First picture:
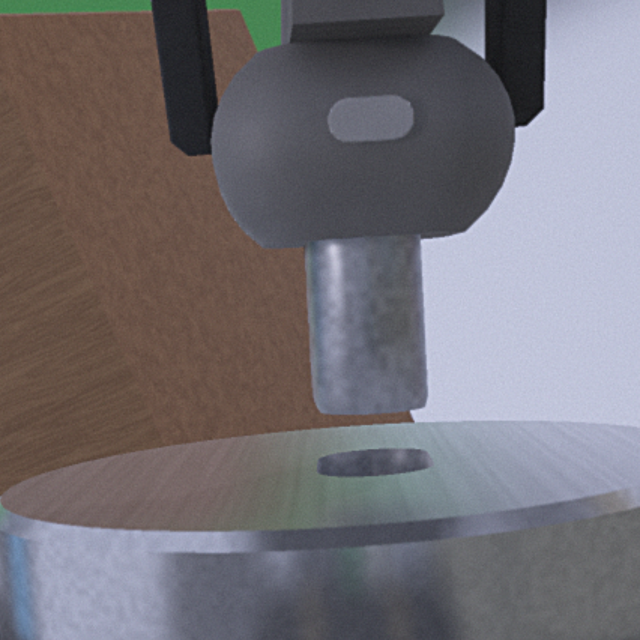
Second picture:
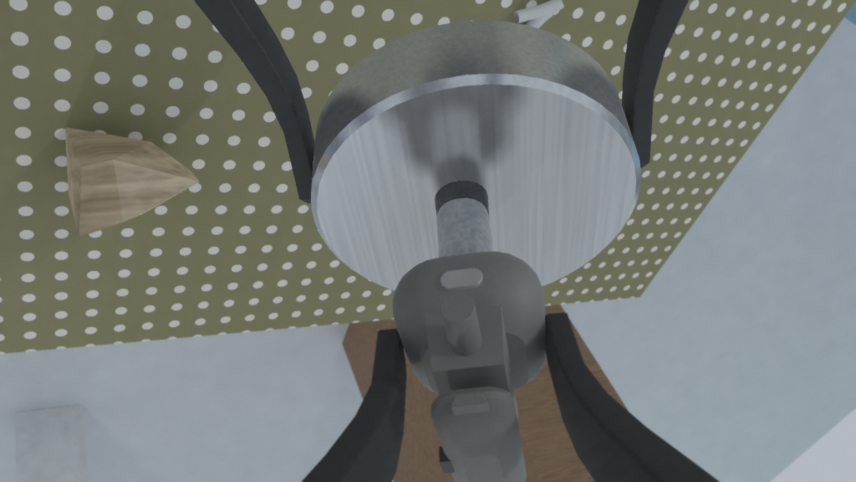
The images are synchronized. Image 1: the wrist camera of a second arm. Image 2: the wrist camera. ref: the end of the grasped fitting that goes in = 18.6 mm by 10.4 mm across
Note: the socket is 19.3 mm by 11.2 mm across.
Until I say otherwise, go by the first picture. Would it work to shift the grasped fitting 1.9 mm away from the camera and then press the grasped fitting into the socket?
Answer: Not yet. Twist the grasped fitting 4° clockwise, as seen from its rear end. Then make that move, and slide it straight in.
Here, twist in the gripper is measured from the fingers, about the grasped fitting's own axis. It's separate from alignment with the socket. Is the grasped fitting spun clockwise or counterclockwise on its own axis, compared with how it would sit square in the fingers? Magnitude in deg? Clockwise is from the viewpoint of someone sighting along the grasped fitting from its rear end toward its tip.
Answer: 4° counterclockwise
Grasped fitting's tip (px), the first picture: (368, 405)
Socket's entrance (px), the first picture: (373, 461)
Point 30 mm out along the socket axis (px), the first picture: (351, 151)
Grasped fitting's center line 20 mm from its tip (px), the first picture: (357, 194)
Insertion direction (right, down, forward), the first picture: [0.08, 0.99, 0.11]
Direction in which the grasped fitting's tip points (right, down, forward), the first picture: [0.06, 0.99, 0.11]
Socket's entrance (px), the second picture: (462, 212)
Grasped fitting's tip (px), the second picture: (464, 226)
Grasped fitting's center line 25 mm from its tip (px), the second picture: (473, 330)
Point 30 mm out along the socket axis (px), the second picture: (475, 332)
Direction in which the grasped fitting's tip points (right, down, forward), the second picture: [-0.03, -0.77, 0.63]
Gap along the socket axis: 5.8 mm
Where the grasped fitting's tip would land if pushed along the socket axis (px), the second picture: (462, 206)
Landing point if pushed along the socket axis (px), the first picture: (373, 464)
